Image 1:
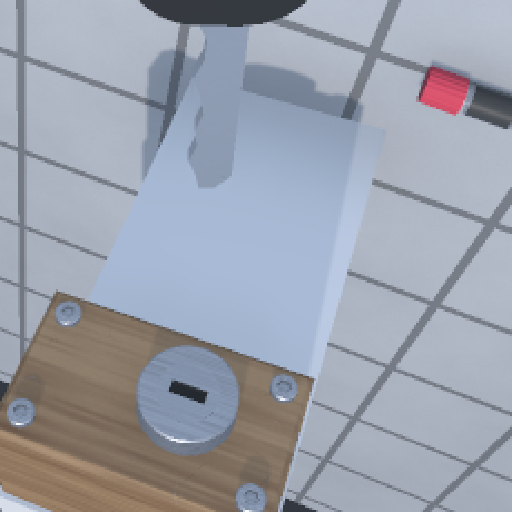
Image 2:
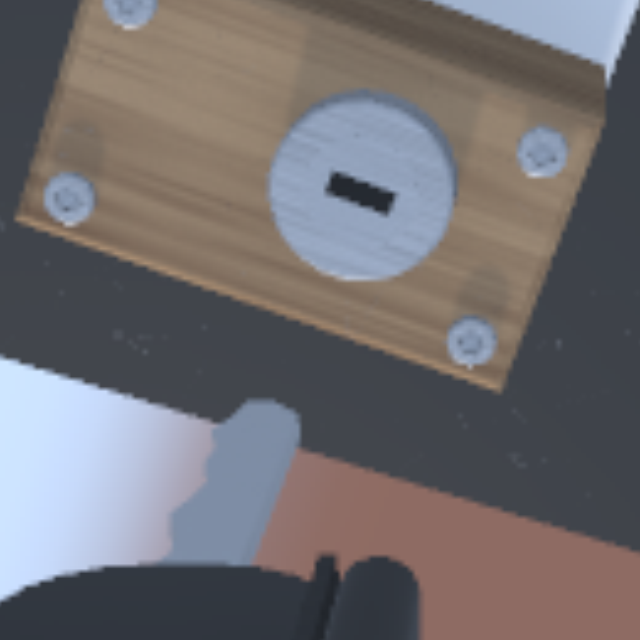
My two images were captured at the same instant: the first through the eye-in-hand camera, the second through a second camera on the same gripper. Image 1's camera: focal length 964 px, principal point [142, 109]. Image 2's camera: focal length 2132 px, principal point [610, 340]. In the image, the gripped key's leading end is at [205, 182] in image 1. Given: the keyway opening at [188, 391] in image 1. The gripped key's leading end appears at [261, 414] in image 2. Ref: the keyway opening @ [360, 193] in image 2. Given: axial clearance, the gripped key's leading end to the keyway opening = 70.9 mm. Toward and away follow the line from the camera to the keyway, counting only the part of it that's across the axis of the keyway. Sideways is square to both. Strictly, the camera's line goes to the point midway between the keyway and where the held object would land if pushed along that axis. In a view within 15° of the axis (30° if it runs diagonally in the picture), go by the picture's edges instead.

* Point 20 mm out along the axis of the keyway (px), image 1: [192, 344]
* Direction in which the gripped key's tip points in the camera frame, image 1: [0.00, 0.65, 0.76]
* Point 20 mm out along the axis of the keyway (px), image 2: [339, 240]
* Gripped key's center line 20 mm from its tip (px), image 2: [218, 510]
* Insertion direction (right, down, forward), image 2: [0.00, -0.31, 0.95]
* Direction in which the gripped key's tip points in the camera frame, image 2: [0.00, -0.31, 0.95]
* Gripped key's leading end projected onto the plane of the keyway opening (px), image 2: [358, 197]
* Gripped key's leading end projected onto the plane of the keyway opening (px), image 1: [187, 394]
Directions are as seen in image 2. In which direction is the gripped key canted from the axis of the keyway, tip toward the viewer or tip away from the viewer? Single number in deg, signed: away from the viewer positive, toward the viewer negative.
0.0
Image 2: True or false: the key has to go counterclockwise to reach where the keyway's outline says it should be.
False.
